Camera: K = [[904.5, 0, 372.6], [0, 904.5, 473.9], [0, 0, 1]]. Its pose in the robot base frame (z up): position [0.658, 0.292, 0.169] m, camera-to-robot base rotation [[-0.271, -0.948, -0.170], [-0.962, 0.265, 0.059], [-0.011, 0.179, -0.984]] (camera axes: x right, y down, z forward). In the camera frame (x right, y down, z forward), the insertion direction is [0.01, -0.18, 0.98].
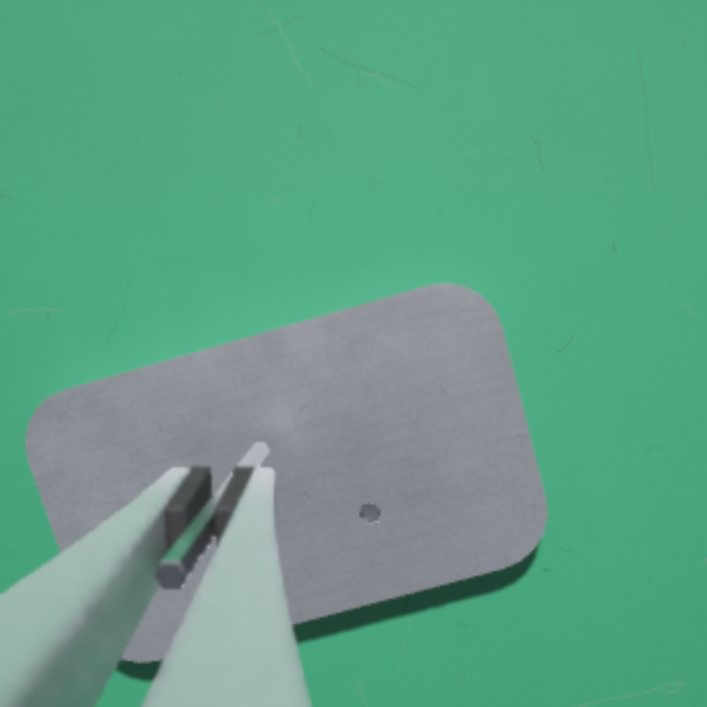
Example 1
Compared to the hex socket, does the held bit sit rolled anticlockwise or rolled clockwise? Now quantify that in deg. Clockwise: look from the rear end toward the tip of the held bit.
Can't tell exactly from this view: somewhere between 33° clockwise and 2° clockwise. I'd look again from closer, or from another side.
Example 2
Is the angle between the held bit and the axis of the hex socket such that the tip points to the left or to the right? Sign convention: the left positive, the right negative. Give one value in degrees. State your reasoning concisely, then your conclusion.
Tip at [260, 450]
50 mm back along its center line: [208, 522]
If it were straight, that would be at [203, 515]
The difference has a component of 4.6 px to the right
At about 8.5 px/mm, that's 4.6 / 8.5 = 0.5 mm
Its rear end leans asin(0.5 / 50) = 1° that way, so its tip points to the left
Answer: 1
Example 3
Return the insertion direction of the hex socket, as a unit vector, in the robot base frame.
[0.00, 0.00, -1.00]
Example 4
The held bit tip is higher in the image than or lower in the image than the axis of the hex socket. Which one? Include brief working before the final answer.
Tip at [260, 450], hex socket at [370, 513]
Gap along the axis ≈ 7.0 mm
Pushed straight in, it lands at [265, 444]
Its miss has a component of 69.0 px toward the top of the picture
Scale that way ≈ 5.45 px/mm
Offset = 69.0 / 5.45 = 12.7 mm
Answer: Higher
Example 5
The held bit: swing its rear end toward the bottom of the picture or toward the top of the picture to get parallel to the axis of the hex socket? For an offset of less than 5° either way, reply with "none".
none
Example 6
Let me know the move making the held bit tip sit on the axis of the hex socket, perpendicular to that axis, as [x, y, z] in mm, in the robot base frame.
[-17.3, -14.6, 0.0]
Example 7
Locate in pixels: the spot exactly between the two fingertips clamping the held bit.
[225, 493]
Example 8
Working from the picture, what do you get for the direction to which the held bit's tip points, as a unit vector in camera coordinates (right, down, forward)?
[0.00, -0.20, 0.98]
